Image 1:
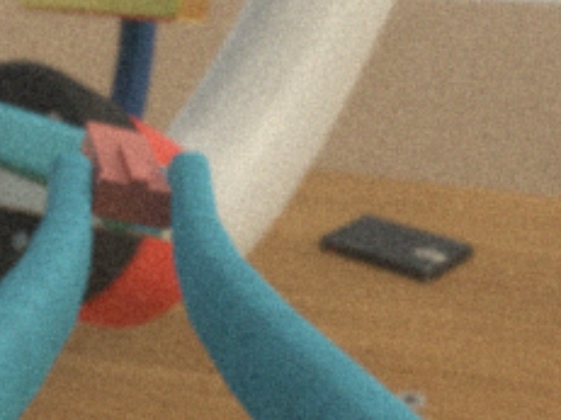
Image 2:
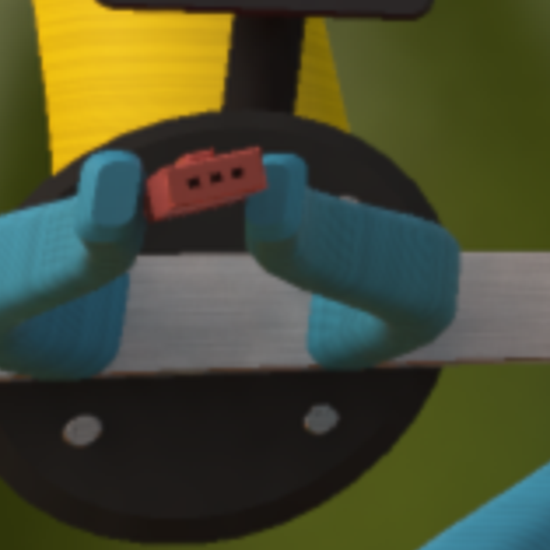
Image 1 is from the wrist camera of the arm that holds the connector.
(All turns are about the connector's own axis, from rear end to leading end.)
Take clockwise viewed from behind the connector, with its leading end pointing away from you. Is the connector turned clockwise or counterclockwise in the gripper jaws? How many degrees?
clockwise, 16°
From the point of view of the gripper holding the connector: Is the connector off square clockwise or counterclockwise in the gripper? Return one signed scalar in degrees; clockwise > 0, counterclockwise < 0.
16
